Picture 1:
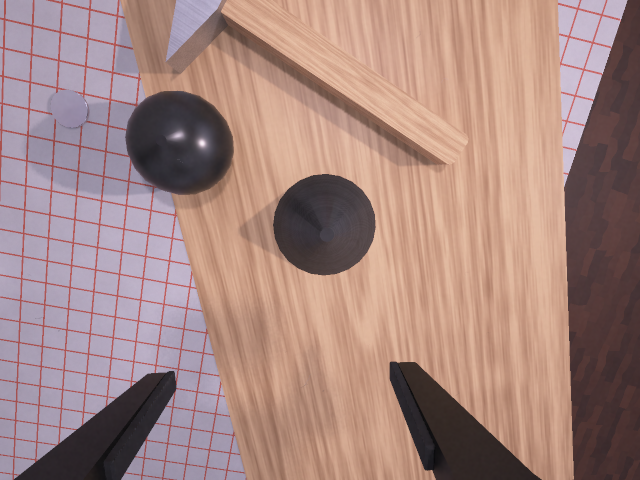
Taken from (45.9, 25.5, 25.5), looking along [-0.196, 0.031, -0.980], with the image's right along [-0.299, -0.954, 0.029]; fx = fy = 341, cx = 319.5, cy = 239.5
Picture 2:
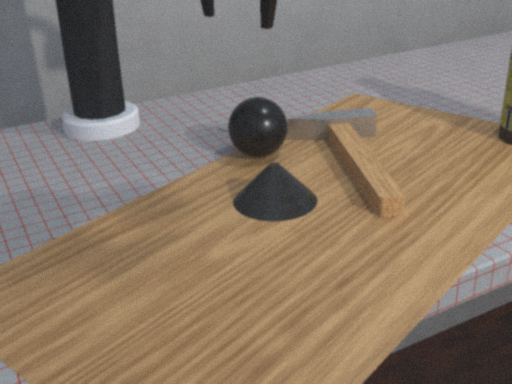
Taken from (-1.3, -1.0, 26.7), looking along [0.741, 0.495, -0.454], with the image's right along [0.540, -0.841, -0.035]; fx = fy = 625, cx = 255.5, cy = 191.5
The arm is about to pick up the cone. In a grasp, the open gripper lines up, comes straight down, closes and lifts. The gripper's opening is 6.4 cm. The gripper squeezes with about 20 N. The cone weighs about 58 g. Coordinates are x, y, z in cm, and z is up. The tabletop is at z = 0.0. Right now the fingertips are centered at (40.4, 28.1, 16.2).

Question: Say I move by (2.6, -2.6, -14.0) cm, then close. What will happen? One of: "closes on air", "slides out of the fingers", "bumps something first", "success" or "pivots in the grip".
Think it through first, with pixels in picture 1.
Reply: Open fingertips: (275, 213) and (369, 210)
Their height above the table: 2.1 cm
Way in: clear.
The fingers overlap it by 0.9 cm from their tips.
They meet a corner or a slope.
That's too steep for friction to hold.
Answer: slides out of the fingers
